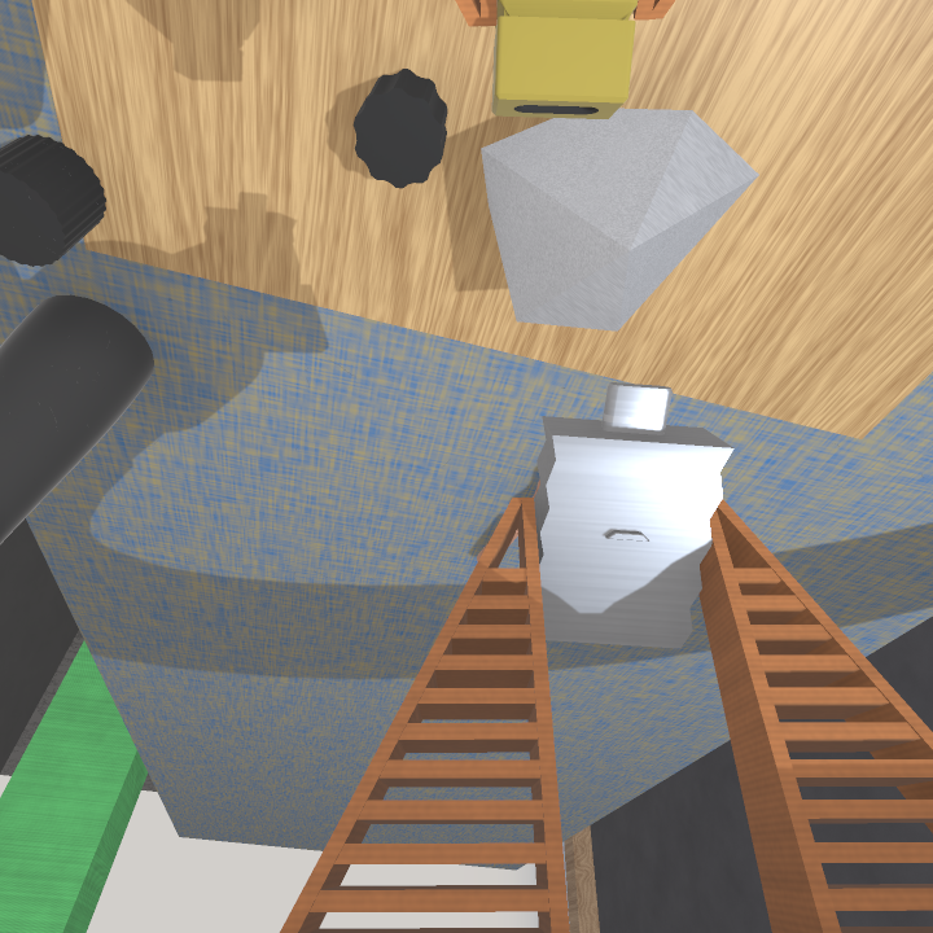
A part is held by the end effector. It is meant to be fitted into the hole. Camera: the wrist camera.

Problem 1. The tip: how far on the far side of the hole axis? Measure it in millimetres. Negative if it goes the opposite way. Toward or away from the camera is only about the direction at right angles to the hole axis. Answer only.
3.2

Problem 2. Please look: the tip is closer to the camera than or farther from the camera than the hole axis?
Farther

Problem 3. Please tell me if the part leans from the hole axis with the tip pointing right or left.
Right

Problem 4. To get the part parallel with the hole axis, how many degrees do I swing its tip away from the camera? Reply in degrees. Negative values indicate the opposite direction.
-1
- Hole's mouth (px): [556, 109]
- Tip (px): [640, 385]
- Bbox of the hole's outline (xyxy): [516, 105, 596, 113]
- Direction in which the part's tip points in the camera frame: [0.08, -0.95, -0.32]
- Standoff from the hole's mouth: 27.8 mm
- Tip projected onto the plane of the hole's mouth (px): [673, 115]
